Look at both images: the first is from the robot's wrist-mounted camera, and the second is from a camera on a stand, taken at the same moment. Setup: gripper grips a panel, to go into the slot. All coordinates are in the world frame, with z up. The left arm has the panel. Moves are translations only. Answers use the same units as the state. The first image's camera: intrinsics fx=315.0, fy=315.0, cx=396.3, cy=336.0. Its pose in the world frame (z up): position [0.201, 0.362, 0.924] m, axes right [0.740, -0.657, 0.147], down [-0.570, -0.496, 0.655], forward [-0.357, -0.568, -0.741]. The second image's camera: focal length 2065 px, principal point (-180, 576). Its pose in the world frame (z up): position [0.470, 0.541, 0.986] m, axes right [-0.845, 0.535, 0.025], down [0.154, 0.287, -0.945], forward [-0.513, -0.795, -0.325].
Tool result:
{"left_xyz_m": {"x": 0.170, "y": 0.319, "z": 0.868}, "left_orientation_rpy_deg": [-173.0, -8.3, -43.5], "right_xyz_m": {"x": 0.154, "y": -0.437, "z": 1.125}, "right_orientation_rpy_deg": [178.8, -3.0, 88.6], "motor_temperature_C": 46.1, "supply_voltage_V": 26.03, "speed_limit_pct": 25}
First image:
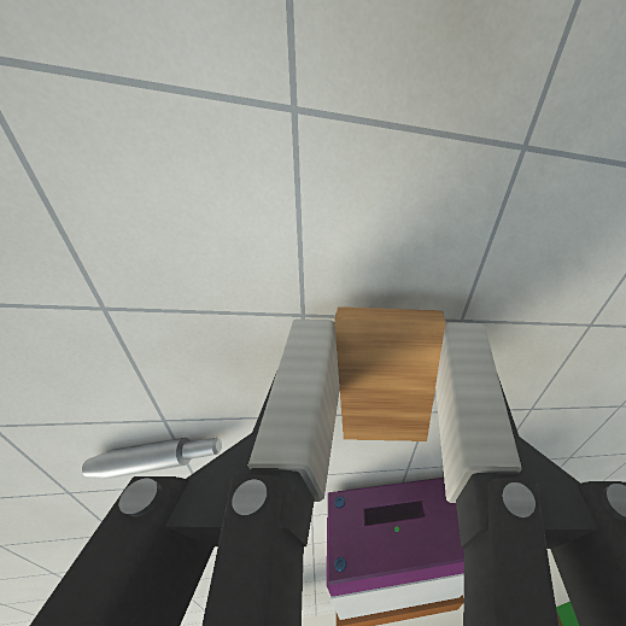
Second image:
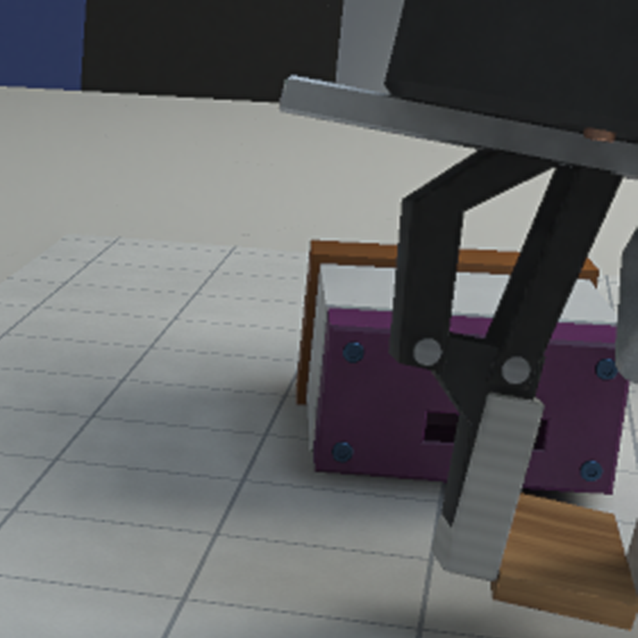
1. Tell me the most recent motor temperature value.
46.1 C

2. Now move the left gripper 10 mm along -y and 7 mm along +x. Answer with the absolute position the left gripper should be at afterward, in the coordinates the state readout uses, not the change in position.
{"x": 0.177, "y": 0.309, "z": 0.868}
